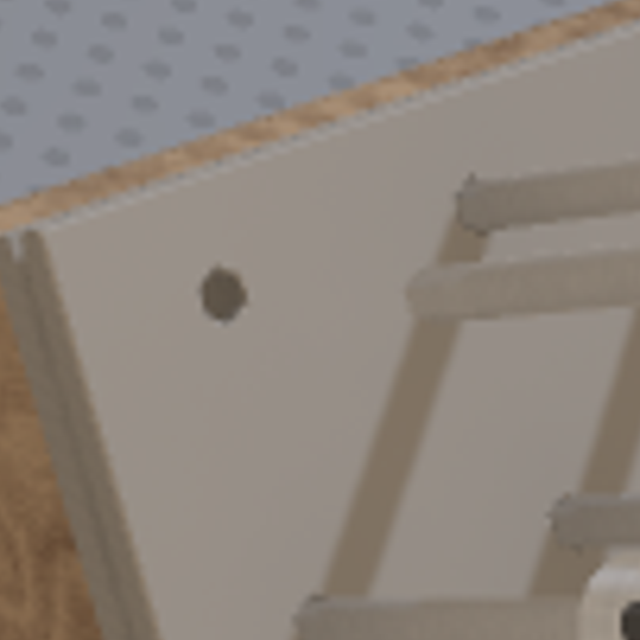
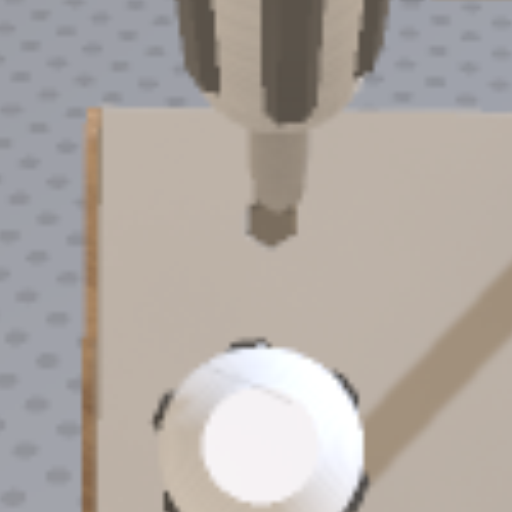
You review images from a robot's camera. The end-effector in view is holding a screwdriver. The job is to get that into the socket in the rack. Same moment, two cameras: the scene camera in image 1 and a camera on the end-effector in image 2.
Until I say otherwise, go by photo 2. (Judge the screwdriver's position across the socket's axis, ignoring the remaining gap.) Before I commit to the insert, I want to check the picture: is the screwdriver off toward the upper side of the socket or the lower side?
It's off toward the lower side in the picture.

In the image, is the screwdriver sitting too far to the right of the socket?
Yes
